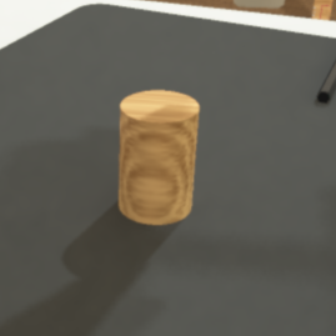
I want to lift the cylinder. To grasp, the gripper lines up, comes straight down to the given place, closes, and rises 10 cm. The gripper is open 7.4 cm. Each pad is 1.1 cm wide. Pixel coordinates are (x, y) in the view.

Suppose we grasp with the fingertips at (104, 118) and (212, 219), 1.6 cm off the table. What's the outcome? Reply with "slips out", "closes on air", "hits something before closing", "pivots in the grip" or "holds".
holds
